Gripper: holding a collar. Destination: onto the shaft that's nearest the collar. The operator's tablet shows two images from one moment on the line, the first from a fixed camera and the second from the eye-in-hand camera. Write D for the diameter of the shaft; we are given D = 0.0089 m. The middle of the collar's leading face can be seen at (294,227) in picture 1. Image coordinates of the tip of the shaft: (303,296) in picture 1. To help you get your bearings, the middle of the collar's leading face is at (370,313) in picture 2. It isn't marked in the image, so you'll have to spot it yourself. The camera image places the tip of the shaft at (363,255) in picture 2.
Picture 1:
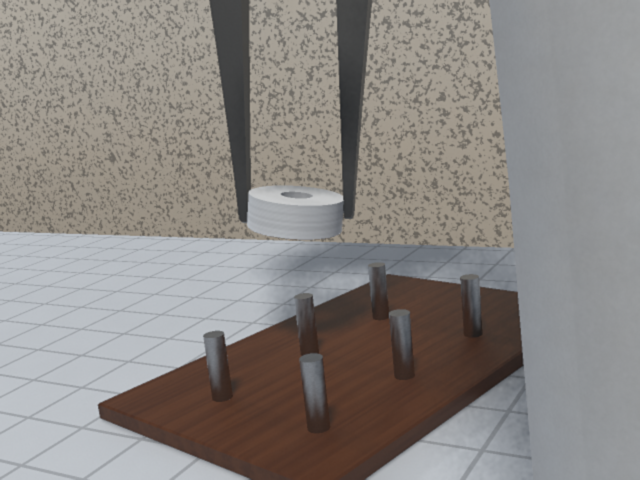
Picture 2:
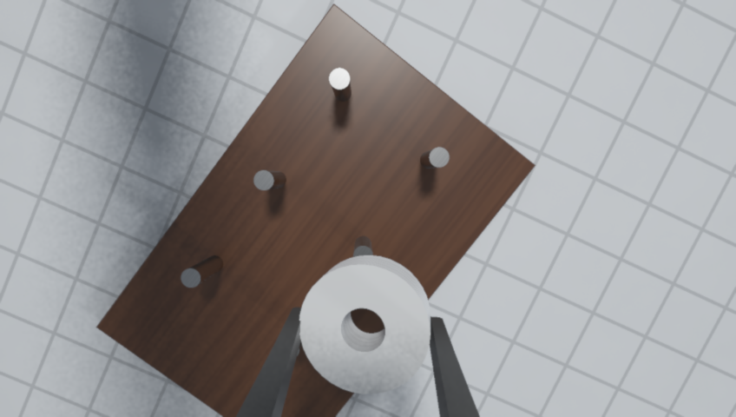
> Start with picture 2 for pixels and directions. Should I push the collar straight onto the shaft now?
No. Swing the collar's back end 9.9° right, pivoting on its leading end. Move the collar 0.27 cm left and 1.66 cm toward the top of the picture. Then push it straight on.

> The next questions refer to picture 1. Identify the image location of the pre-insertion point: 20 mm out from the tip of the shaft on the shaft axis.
(298,255)

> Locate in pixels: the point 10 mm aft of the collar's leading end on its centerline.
(295,207)

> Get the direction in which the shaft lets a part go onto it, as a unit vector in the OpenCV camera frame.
[0.10, 0.97, 0.23]

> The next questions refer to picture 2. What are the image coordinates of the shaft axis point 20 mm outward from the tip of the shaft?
(363,265)

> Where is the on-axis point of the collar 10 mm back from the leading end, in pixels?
(365,323)

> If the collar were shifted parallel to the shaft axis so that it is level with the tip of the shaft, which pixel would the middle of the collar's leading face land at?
(368,291)

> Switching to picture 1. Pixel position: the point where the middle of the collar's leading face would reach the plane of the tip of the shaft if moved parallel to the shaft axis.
(301,286)

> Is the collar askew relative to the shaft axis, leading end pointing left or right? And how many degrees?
9.8° left

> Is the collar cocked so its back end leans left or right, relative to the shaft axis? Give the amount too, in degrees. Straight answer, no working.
9.8° right
